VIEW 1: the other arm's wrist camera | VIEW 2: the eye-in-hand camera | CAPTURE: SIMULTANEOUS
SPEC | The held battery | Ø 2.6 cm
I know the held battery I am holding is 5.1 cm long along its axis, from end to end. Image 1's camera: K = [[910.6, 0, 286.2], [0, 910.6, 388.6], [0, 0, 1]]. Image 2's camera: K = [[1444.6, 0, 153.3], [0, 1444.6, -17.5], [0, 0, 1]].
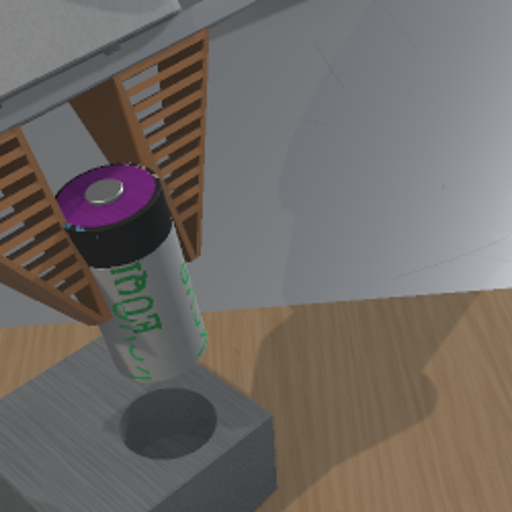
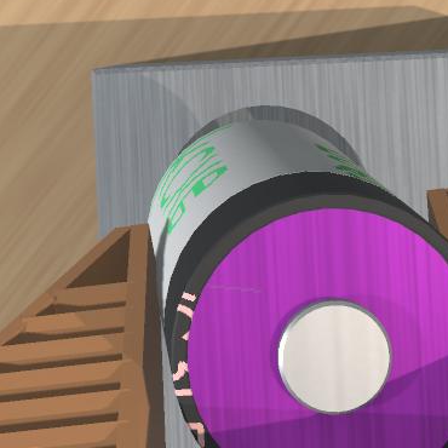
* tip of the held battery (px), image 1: [160, 347]
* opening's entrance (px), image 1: [168, 422]
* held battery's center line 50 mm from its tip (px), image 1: [105, 194]
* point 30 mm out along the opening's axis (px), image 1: [155, 346]
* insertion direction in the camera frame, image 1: [0.03, 0.70, 0.71]
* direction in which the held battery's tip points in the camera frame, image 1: [0.15, 0.67, 0.73]
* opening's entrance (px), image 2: [267, 211]
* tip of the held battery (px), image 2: [260, 232]
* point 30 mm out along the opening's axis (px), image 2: [268, 243]
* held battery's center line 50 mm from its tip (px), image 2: [333, 354]
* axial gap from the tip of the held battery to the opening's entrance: 29.8 mm
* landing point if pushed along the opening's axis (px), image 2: [260, 202]
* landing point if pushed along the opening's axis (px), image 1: [173, 422]

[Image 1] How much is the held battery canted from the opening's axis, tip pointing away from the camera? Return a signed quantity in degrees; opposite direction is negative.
1
